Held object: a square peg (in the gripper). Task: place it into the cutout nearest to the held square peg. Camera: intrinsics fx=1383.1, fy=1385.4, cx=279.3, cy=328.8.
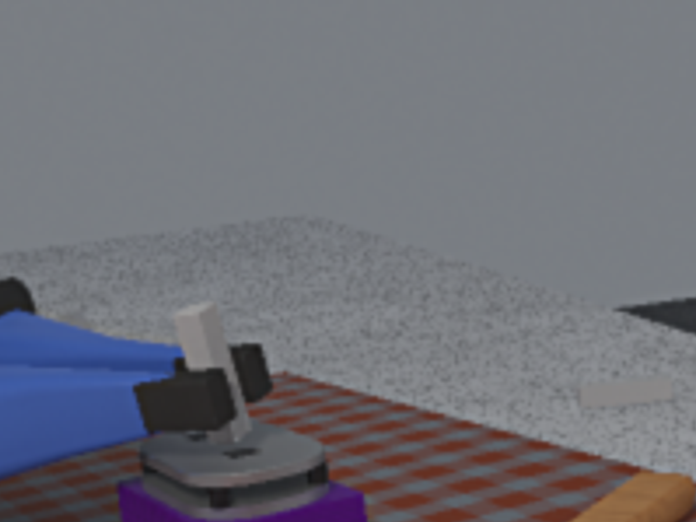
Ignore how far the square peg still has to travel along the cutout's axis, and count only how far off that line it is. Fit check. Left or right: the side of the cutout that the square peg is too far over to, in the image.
Left

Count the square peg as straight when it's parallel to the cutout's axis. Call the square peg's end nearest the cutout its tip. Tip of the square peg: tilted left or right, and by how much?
Right by 9°

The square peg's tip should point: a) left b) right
a

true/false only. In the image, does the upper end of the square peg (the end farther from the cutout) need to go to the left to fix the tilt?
false
